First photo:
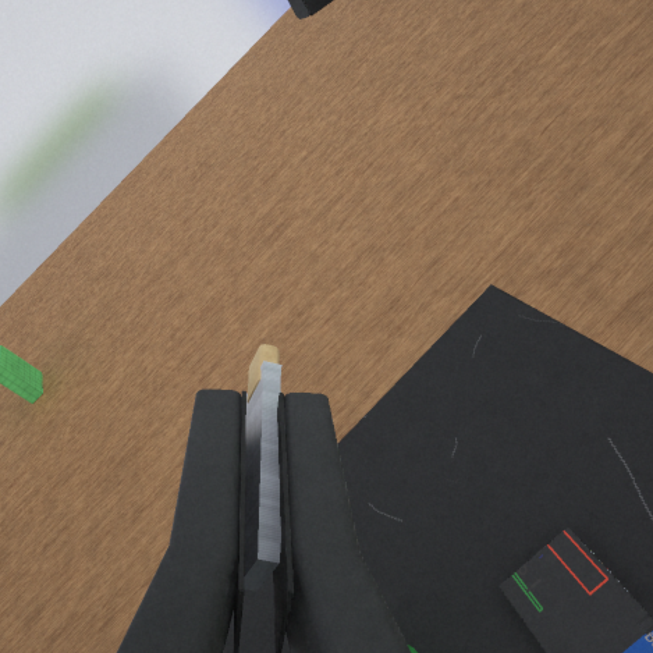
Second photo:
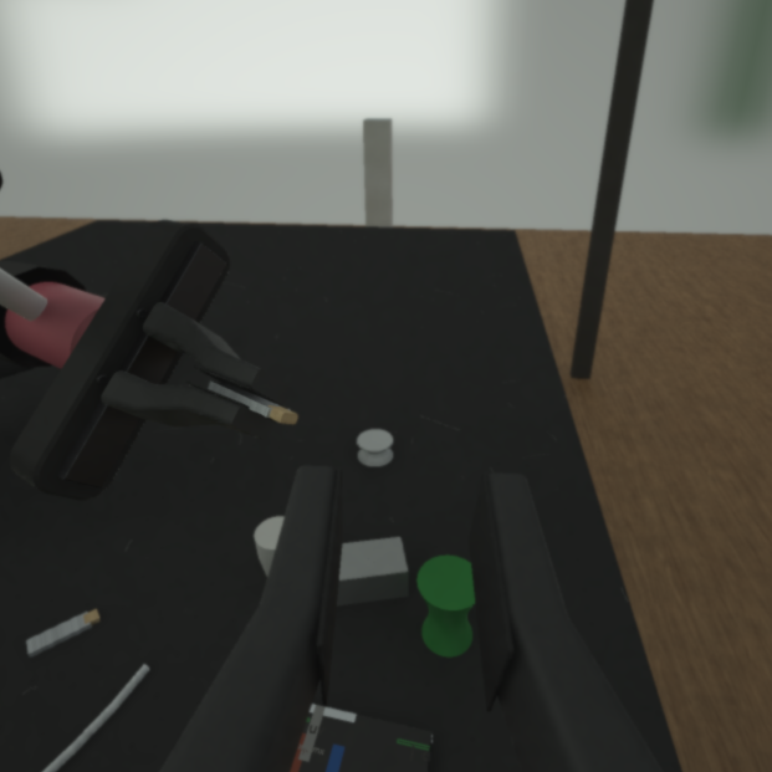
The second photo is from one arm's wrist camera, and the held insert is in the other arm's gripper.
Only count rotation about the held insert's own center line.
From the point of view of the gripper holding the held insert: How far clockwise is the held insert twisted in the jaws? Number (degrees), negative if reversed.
14
